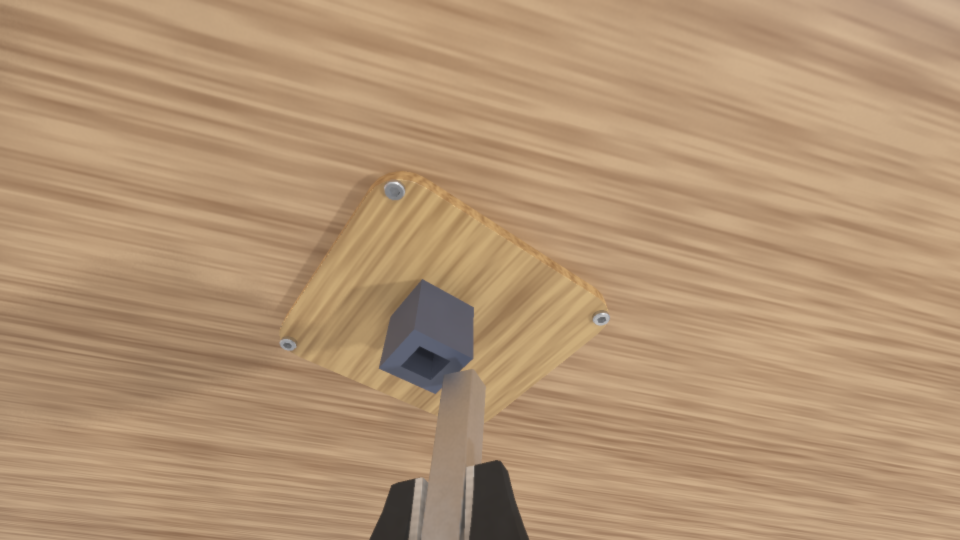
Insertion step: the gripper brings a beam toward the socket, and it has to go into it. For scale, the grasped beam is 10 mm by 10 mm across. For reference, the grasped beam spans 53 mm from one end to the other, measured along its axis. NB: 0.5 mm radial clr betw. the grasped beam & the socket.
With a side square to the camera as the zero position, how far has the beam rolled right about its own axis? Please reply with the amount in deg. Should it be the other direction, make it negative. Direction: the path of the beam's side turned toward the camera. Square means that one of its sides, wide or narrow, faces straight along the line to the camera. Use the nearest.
-27

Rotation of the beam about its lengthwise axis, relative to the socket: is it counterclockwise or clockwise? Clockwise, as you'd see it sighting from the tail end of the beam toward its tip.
clockwise

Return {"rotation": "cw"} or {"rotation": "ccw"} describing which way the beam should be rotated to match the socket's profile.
{"rotation": "ccw"}

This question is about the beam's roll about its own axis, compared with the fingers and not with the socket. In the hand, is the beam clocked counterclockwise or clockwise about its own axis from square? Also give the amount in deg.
0°

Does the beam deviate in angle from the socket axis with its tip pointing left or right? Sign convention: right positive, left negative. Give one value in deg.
3

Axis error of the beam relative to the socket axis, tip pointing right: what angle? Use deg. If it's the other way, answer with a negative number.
3

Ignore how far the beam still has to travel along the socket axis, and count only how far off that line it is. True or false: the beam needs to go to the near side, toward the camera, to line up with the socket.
True

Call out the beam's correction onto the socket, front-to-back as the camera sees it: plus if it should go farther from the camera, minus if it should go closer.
-1.3 mm

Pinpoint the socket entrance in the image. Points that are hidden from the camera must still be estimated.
[425, 363]

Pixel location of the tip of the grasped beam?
[464, 381]

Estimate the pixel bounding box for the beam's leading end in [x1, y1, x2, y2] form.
[442, 368, 486, 393]

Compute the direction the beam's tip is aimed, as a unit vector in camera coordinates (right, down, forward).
[0.06, -0.66, 0.75]

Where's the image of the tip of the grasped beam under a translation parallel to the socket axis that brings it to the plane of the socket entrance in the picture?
[465, 369]

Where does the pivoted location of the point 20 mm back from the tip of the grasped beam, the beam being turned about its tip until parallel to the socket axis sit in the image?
[463, 441]
